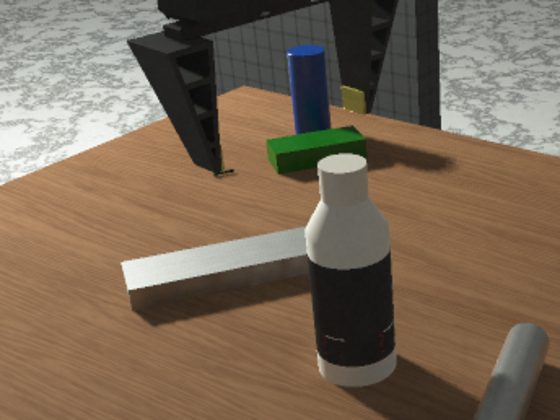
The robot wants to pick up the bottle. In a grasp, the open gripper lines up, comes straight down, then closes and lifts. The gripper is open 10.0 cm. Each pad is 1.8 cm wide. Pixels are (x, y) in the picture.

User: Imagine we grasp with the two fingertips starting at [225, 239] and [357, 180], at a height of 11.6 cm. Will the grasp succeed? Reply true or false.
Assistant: false
